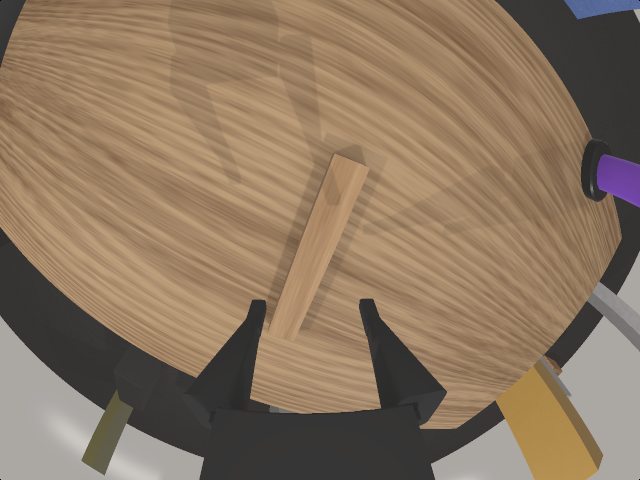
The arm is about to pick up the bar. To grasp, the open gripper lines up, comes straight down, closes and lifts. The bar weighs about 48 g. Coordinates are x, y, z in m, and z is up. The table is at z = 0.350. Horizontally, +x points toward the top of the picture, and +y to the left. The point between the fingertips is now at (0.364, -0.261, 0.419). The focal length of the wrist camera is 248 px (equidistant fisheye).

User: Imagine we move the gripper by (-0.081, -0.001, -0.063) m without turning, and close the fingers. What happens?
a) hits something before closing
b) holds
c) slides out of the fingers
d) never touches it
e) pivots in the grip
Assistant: a

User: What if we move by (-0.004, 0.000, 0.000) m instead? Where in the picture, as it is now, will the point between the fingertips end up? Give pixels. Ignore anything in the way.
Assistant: (312, 309)

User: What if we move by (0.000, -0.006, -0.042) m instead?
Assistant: (320, 273)

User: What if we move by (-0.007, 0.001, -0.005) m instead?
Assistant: (311, 308)

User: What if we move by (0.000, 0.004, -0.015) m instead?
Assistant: (307, 292)
